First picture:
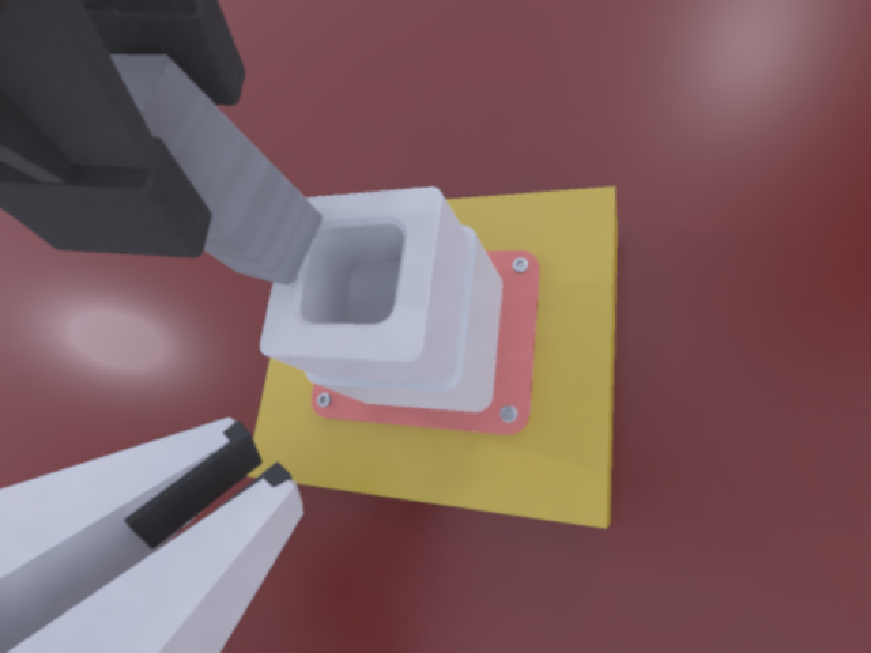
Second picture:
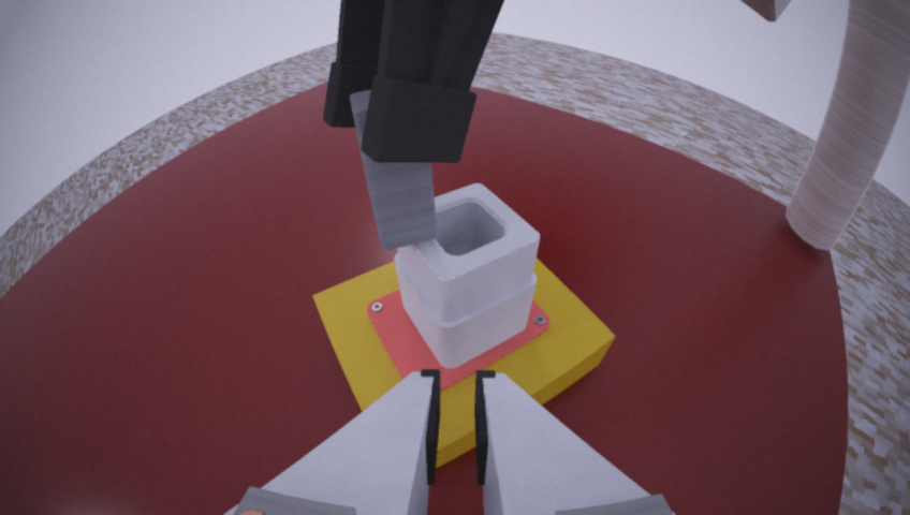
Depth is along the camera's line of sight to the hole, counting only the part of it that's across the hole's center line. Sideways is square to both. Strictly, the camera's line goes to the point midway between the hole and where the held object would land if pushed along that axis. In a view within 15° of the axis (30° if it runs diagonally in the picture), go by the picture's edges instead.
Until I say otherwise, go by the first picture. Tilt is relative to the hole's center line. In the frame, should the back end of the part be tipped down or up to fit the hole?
down
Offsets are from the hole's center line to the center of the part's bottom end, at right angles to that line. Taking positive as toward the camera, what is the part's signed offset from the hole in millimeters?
-19.9 mm
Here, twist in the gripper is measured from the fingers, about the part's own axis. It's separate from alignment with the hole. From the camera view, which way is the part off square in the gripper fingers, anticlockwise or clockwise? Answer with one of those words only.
clockwise
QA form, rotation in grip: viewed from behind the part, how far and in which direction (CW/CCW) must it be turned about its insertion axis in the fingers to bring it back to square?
18° CCW
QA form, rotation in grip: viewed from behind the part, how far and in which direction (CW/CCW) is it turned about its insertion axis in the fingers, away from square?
18° CW
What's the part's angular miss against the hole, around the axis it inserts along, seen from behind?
13 degrees clockwise
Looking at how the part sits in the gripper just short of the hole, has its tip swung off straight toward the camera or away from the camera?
Its tip has swung 2° toward the camera.
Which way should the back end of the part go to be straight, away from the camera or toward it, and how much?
Toward the camera, 2 degrees.
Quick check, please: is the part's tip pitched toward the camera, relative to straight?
Yes
